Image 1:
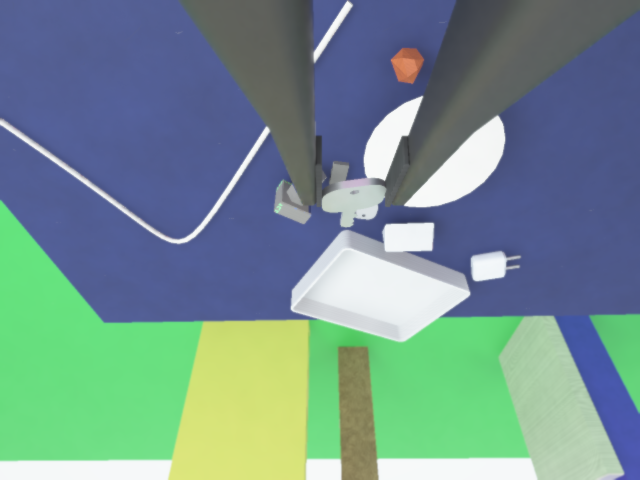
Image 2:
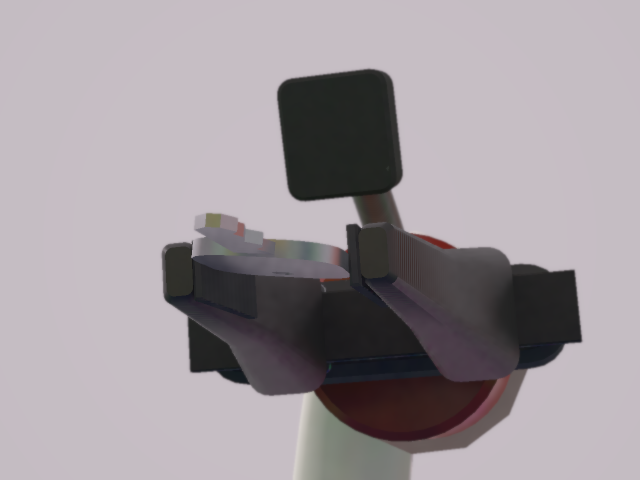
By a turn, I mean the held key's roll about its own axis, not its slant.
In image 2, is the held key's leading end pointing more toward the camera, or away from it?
toward
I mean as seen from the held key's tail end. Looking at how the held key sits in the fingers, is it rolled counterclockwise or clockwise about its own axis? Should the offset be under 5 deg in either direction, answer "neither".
counterclockwise
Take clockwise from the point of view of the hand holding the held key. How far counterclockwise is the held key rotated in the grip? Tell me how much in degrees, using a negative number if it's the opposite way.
8
